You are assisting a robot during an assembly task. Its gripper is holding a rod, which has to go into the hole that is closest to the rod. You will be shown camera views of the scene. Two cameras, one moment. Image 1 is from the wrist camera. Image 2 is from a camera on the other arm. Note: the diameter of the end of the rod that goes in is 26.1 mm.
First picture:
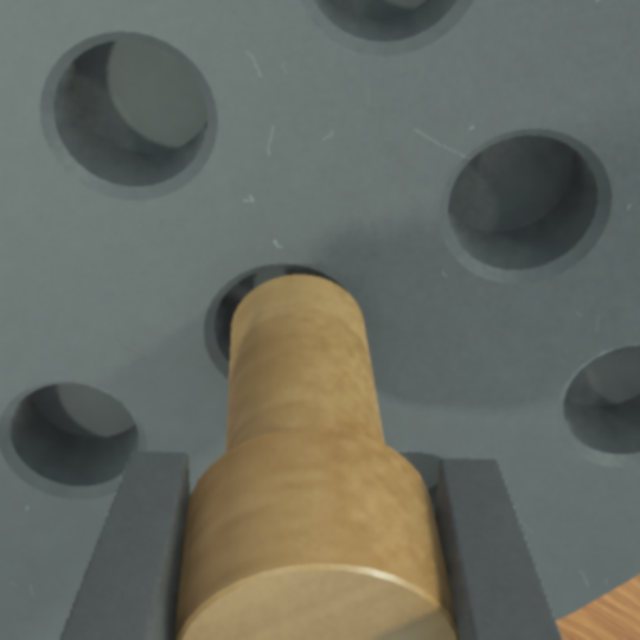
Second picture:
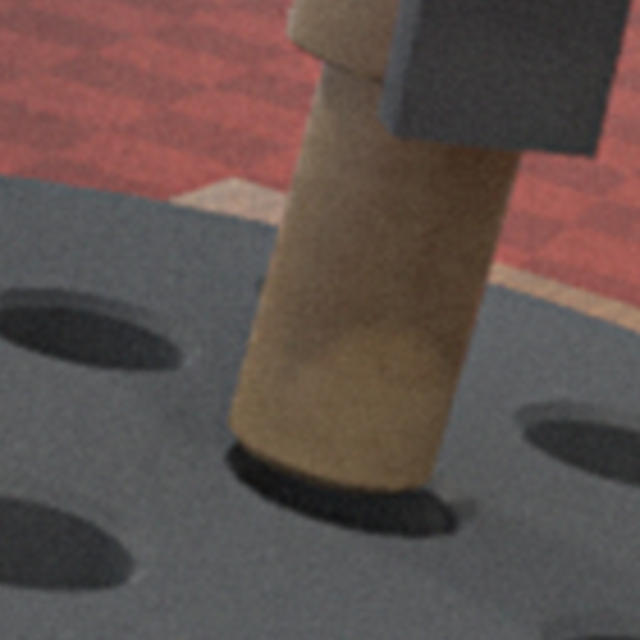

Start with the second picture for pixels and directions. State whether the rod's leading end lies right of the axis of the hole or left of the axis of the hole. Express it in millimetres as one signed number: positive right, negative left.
-3.6
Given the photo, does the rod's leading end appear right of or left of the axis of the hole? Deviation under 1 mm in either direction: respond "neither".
left
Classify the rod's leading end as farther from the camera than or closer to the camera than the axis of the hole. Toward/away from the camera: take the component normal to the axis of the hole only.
farther
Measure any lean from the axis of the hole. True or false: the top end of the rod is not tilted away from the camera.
False
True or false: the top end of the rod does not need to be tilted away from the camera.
True
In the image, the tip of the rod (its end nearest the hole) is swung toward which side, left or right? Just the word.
left
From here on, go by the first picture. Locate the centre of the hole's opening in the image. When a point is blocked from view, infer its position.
(283, 333)
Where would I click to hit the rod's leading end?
(297, 326)
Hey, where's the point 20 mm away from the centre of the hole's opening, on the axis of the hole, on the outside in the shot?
(282, 393)
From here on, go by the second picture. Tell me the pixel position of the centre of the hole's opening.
(351, 483)
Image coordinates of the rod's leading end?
(327, 458)
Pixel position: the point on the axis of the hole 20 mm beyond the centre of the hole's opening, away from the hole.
(386, 332)
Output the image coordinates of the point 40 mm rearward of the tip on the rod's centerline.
(410, 152)
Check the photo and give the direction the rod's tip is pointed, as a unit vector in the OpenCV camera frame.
[-0.23, 0.95, 0.22]
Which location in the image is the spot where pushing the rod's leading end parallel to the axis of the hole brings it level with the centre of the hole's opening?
(324, 471)
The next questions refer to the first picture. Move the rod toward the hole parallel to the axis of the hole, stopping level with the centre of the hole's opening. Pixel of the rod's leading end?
(297, 321)
